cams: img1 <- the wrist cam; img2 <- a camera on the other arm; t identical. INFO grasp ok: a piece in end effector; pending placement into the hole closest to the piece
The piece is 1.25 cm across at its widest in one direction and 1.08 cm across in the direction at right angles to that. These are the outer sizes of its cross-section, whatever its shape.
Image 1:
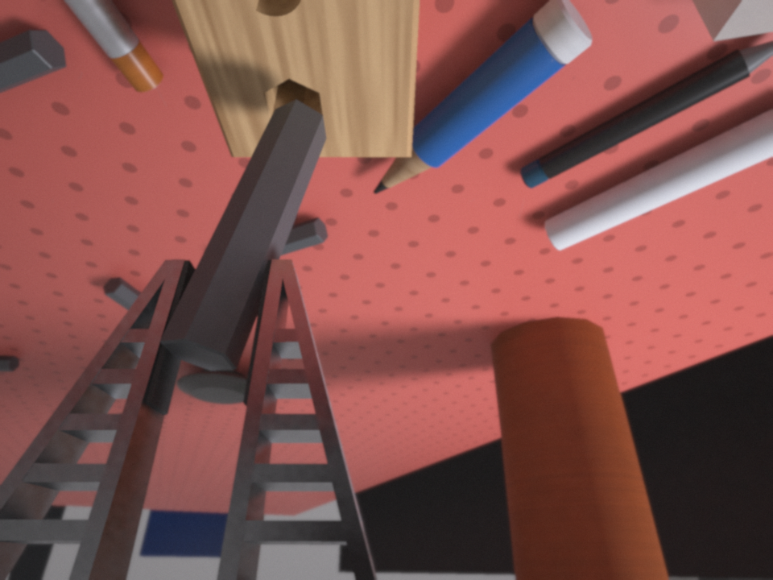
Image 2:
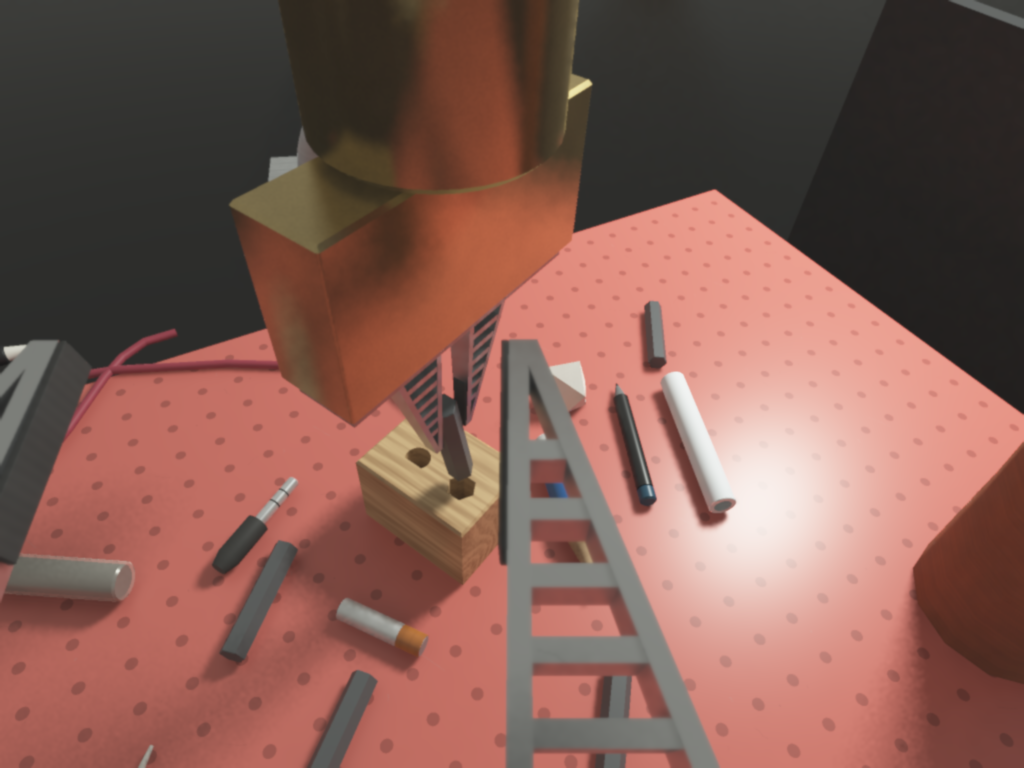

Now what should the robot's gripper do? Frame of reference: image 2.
Tilt the piece's rear end 7° to the right and 9° away from the viewer, pivoting on its leading end. Shift the piece 4.0 mm toward the viewer. Then slide it straight in.
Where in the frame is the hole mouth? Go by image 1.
[294, 106]
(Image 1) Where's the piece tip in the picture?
[301, 122]
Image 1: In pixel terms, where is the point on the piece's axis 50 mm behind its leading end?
[214, 319]
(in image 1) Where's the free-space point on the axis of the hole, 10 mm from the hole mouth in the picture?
[289, 135]
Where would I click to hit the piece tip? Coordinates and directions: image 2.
[460, 469]
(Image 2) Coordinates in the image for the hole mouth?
[461, 487]
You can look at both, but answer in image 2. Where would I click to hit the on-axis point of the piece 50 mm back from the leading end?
[444, 414]
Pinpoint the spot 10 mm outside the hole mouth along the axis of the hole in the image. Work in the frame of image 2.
[460, 475]
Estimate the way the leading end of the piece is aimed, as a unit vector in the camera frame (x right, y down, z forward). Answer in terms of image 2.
[0.07, 0.55, 0.83]
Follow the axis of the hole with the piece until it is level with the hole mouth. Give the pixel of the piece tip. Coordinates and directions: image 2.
[461, 480]
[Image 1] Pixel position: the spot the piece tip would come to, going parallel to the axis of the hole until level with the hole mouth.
[305, 97]
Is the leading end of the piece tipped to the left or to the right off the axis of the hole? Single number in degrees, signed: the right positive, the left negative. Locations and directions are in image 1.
11
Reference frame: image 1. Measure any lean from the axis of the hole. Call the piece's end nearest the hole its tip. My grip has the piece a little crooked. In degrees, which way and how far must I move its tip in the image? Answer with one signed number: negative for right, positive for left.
11°
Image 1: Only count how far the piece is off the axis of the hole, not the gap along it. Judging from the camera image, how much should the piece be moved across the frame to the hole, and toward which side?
2.2 mm toward the left
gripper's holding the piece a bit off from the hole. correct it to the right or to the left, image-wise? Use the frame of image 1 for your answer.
to the left
